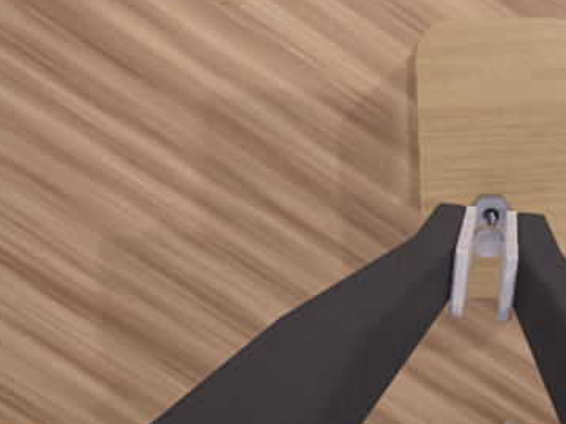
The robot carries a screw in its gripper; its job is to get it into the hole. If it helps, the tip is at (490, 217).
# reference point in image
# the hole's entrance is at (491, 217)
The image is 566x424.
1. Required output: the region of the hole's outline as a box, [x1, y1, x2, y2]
[483, 209, 499, 224]
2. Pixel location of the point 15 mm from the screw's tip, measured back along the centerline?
(489, 234)
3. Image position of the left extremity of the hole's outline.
(483, 216)
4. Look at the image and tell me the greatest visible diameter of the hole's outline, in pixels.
16
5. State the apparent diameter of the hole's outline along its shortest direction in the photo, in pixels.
16
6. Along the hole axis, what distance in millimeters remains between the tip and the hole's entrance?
3.7 mm
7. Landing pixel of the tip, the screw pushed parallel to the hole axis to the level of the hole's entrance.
(491, 214)
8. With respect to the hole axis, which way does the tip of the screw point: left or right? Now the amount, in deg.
0 degrees
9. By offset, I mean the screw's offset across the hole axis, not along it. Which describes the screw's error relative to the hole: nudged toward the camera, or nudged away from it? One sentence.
It's nudged toward the camera.
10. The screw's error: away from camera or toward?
Toward the camera.
